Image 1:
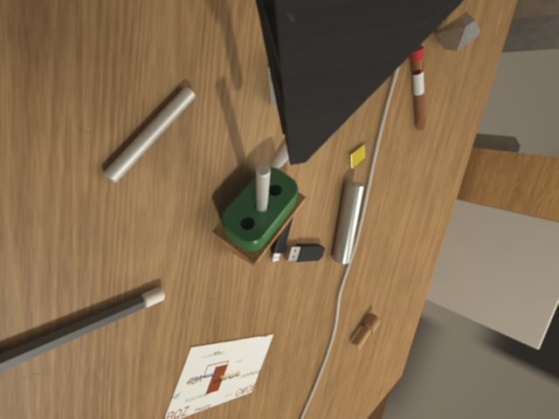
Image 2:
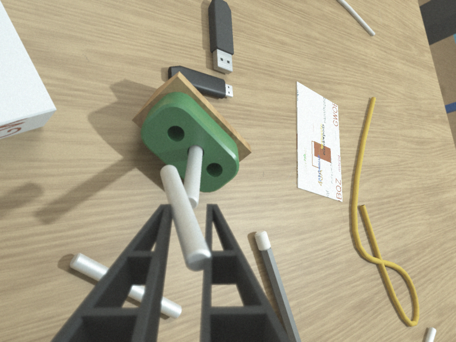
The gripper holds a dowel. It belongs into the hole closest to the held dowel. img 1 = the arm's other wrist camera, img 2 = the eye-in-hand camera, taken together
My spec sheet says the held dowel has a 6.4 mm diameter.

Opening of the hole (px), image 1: (275, 189)
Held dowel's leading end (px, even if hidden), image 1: (276, 161)
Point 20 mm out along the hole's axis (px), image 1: (277, 173)
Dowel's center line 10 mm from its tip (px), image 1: (281, 155)
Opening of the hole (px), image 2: (175, 133)
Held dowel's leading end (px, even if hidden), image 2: (168, 172)
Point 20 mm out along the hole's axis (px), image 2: (170, 153)
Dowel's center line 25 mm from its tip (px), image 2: (179, 203)
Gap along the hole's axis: 32.9 mm
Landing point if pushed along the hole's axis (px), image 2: (177, 136)
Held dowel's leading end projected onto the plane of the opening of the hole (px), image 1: (273, 191)

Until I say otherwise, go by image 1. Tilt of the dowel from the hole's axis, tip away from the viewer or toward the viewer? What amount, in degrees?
12° away

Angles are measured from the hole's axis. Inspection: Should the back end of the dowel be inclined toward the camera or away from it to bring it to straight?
The back end should be inclined 12° away from the camera.

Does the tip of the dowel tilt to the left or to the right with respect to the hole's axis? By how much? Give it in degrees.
10° left

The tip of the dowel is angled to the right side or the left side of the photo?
It is angled to the left side.

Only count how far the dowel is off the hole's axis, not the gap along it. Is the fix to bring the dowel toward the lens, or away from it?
Away from the lens, 0.9 mm.

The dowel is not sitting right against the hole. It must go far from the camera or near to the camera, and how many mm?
Far from the camera, by 0.9 mm.
